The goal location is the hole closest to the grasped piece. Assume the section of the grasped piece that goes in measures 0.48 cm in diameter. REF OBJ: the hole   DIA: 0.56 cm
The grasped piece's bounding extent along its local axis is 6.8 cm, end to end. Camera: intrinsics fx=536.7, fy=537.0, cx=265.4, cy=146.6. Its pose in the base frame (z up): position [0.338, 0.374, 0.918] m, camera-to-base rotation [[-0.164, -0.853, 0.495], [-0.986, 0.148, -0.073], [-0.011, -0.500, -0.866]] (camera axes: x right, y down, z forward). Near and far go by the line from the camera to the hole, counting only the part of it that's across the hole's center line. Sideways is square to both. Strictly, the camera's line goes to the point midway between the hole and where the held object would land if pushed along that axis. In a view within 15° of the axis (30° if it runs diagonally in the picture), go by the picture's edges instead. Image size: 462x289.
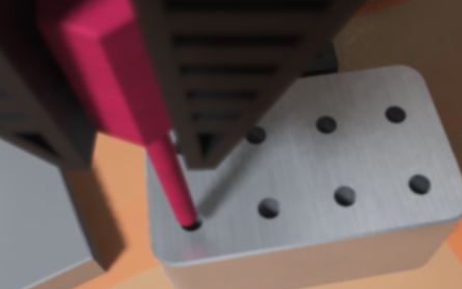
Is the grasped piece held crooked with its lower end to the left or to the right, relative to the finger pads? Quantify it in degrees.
1° right
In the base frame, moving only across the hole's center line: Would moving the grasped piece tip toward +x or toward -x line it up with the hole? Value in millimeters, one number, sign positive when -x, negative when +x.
-1.7
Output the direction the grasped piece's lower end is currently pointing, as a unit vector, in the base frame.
[0.00, -0.01, -1.00]
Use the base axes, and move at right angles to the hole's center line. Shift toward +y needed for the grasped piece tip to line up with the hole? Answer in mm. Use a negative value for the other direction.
-0.3
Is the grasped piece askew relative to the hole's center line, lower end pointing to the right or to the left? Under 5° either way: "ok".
ok
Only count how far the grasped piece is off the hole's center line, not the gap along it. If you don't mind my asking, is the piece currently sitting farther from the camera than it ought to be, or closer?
closer
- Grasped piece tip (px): [186, 215]
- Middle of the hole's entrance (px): [191, 220]
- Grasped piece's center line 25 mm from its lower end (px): [166, 163]
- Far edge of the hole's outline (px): [187, 210]
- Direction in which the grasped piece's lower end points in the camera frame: [0.03, 0.50, 0.87]
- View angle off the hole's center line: 24°
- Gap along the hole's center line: 7.2 mm
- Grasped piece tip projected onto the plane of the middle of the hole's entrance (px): [190, 227]
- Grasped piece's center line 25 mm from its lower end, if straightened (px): [167, 162]
